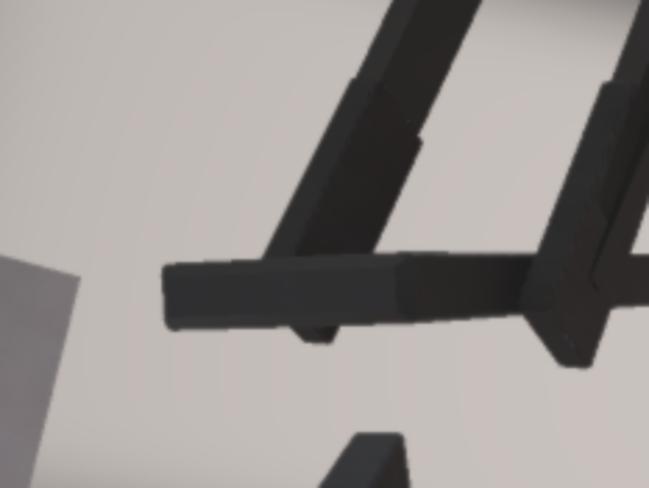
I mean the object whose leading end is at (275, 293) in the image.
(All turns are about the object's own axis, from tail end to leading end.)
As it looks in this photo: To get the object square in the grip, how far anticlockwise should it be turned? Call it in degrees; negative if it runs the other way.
-6
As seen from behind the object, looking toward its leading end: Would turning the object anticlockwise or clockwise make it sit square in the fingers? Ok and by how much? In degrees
6 deg anticlockwise
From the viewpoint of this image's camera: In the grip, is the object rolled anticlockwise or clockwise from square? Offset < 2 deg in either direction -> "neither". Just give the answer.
anticlockwise
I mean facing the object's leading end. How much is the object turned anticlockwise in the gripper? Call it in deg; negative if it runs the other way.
6
